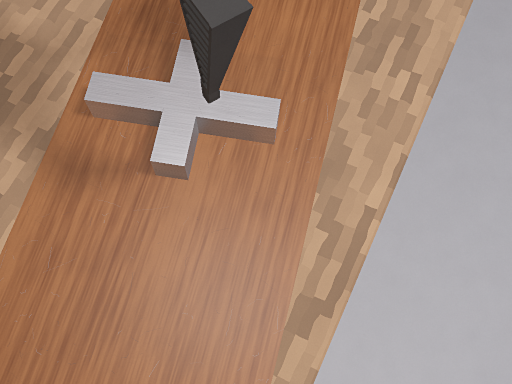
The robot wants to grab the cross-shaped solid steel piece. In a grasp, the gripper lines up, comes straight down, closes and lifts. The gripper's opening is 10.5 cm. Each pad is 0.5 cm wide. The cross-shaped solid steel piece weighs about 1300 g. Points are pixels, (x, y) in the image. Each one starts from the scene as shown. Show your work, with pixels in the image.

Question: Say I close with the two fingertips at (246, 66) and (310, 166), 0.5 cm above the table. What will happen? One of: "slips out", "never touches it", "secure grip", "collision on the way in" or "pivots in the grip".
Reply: Way in: clear.
The fingers overlap it by 2.2 cm from their tips.
They meet a corner or a slope.
That's too steep for friction to hold.
Answer: slips out

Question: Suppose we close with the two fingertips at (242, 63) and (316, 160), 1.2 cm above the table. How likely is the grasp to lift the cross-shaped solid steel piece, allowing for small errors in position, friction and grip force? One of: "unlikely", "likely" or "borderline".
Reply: Way in: clear.
The fingers overlap it by 1.5 cm from their tips.
They meet a corner or a slope.
That's too steep for friction to hold.
Answer: unlikely
